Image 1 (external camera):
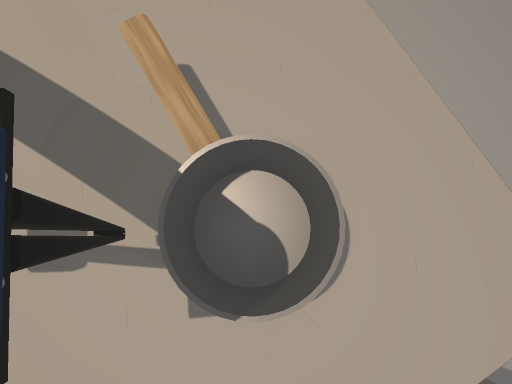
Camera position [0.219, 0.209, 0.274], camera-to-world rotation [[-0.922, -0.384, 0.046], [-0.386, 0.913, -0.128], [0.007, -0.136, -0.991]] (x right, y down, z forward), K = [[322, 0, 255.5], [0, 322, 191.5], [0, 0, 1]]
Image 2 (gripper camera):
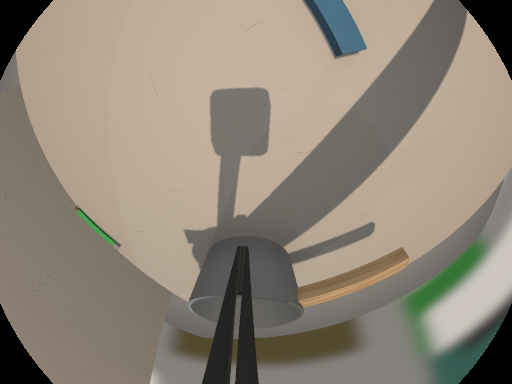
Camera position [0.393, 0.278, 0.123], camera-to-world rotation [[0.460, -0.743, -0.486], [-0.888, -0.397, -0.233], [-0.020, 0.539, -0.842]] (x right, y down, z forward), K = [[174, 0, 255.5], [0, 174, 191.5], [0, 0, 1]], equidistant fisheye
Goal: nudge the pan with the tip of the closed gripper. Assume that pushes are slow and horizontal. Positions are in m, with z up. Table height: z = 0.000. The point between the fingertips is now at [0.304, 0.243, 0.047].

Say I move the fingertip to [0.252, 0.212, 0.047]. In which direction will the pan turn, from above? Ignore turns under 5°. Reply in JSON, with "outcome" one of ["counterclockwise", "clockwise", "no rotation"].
{"outcome": "no rotation"}

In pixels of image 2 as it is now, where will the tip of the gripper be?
[250, 287]

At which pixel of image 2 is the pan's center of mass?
[252, 282]
